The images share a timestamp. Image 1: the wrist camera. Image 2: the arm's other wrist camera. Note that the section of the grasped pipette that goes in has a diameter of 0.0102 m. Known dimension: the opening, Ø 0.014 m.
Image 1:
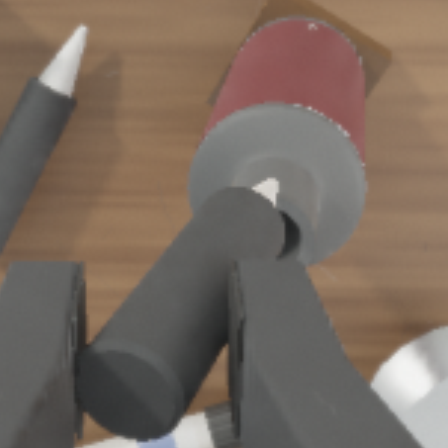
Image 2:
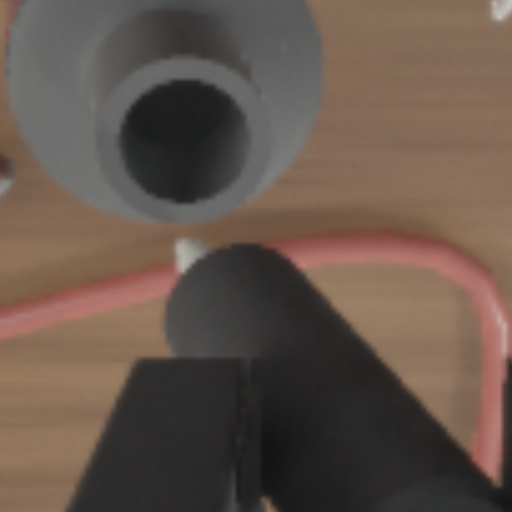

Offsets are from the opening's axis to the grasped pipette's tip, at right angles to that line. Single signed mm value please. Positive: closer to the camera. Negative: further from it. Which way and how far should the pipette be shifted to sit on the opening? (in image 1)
-11.8

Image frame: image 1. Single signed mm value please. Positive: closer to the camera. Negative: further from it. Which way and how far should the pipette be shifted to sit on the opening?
-11.8

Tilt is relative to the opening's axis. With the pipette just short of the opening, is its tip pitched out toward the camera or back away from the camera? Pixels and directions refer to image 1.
Out toward the camera

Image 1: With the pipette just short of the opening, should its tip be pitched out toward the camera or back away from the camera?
Back away from the camera

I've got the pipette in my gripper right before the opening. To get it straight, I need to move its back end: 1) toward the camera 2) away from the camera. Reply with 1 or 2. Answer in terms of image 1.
1

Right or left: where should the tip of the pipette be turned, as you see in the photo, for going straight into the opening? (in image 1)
left

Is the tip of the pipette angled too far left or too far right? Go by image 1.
Too far right

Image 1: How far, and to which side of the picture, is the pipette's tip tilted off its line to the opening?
10° to the right
